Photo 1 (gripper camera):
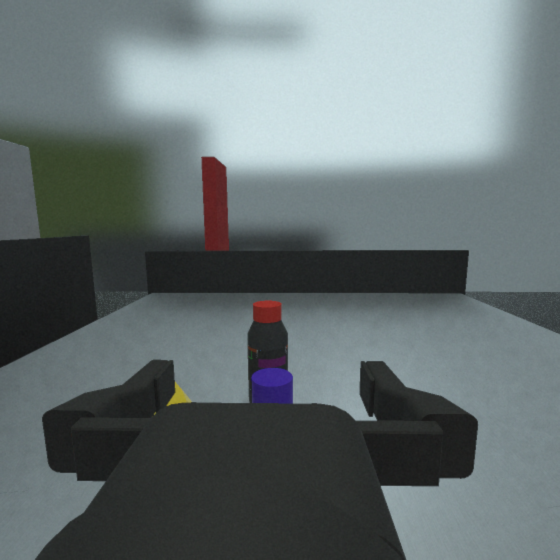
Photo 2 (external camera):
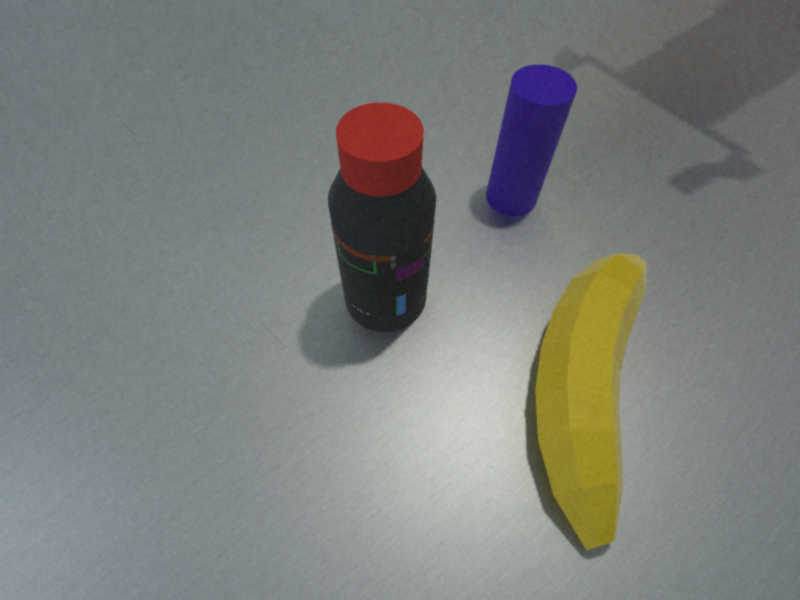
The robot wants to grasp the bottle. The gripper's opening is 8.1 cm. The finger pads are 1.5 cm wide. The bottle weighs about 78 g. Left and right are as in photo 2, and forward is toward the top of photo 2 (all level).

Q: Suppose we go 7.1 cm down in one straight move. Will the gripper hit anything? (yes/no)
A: no
